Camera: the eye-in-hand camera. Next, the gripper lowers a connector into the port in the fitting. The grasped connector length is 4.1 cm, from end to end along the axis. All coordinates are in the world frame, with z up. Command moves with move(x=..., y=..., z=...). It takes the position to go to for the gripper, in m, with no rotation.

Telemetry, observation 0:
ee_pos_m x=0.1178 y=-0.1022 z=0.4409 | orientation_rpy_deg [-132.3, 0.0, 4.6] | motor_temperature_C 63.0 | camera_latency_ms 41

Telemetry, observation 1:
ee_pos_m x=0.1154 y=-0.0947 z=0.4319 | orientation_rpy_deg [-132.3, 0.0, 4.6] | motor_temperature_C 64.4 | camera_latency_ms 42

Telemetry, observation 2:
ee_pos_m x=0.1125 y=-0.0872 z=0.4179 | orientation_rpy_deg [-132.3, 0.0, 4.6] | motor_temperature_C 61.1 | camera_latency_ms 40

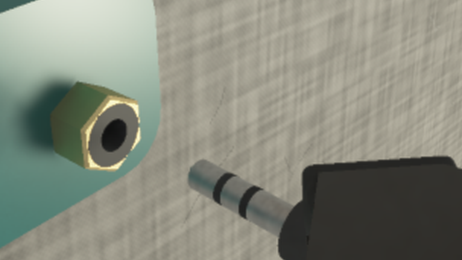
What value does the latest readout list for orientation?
[-132.3, 0.0, 4.6]
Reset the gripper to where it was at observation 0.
move(x=0.1178, y=-0.1022, z=0.4409)
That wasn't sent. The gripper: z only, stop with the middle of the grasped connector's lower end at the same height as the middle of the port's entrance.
move(x=0.1125, y=-0.0872, z=0.4081)
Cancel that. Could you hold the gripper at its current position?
move(x=0.1125, y=-0.0872, z=0.4179)
